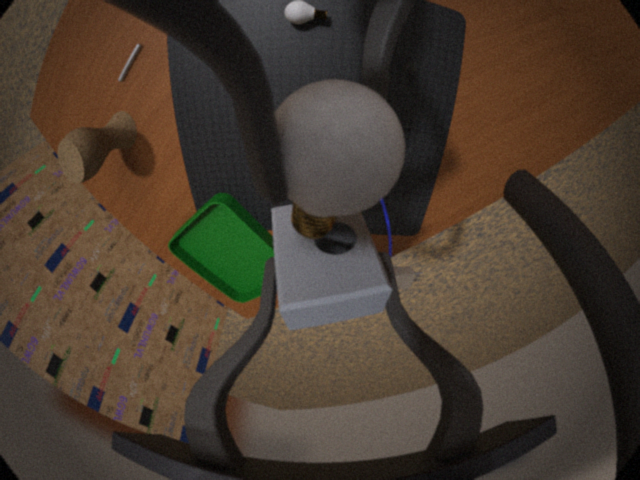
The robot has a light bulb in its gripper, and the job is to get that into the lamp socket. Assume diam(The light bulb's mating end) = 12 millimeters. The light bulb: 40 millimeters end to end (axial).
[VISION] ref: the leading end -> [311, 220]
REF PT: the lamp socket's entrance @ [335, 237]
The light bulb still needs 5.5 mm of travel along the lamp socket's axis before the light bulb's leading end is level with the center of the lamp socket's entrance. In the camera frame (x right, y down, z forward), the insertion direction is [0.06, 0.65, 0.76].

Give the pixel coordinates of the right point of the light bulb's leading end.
[331, 221]

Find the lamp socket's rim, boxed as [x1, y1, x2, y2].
[313, 221, 356, 254]

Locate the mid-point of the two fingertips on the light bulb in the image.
[331, 163]

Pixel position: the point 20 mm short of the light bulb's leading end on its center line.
[327, 172]

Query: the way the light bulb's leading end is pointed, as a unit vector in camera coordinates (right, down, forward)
[-0.18, 0.45, 0.88]

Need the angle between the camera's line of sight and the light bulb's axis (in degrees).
32

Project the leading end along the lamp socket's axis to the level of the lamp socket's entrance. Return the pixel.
[313, 233]

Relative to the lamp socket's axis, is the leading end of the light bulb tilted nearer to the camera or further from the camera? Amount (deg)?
14 degrees further

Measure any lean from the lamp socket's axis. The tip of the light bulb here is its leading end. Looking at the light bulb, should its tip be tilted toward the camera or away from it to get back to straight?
toward

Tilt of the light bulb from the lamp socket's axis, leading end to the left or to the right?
Left

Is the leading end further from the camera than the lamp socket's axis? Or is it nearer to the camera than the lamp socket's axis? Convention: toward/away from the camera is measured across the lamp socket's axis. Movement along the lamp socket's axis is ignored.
Further

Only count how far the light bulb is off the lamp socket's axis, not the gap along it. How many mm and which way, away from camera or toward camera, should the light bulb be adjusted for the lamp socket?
1.8 mm toward the camera.
